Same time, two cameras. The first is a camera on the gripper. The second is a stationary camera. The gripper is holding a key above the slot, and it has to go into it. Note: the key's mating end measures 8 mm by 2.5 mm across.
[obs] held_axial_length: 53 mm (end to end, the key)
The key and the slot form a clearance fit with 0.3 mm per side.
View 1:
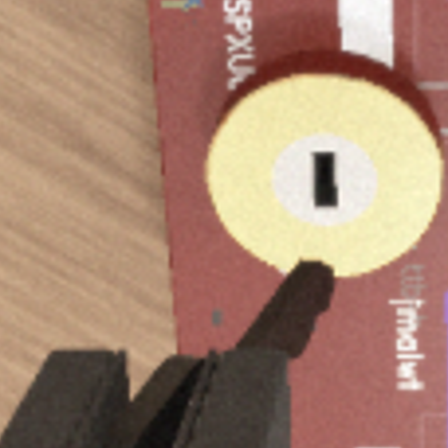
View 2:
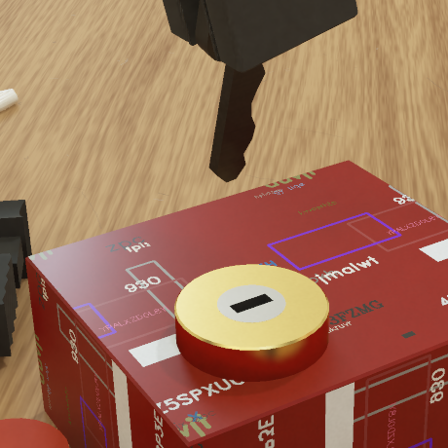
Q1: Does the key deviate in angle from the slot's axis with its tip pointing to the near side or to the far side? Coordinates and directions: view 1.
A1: near side
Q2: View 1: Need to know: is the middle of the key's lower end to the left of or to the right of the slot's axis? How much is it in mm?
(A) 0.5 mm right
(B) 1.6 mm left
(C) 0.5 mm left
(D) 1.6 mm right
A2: D
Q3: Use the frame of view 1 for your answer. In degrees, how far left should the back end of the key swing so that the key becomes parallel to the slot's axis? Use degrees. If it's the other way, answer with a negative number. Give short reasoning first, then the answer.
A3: Tip at [324, 274]
10 mm back along its center line: [292, 319]
If it were straight, that would be at [318, 321]
The difference has a component of 25.8 px left
At about 8.83 px/mm, that's 25.8 / 8.83 = 2.9 mm
Its back end leans asin(2.9 / 10) = 17° that way, so its tip points right
So: -17
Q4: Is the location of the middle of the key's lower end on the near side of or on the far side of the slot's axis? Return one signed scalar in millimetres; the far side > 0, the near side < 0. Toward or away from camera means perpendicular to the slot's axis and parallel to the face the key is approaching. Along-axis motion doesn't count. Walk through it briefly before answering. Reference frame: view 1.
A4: View 1: tip at [324, 274], slot at [324, 180]
View 2: tip at [227, 176], slot at [251, 303]
Let g be the gap along the axis, d the offset away from view 1's camera, and s the offset to the right in view 1
s ≈ 1.6 mm
In view 1 it looks 11.1 mm out along the axis: 0.49 g + 0.87 d - 0.01 s = 11.1
In view 2 it looks 24.3 mm out along the axis: 0.84 g + 0.21 d + 0.5 s = 24.3
Solving: g = 28.8 mm, d = -3.5 mm
So: -3.5
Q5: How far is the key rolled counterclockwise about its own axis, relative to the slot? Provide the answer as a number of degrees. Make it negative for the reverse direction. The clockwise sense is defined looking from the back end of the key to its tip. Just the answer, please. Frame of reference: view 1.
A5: +6
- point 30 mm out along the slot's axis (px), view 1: [307, 303]
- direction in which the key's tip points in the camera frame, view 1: [0.30, -0.43, 0.85]
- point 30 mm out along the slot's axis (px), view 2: [248, 171]
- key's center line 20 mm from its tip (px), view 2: [242, 94]
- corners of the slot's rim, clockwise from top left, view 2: [229, 306], [265, 293], [273, 300], [237, 313]
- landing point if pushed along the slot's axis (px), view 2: [231, 303]
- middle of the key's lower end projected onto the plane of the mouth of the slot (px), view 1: [339, 157]
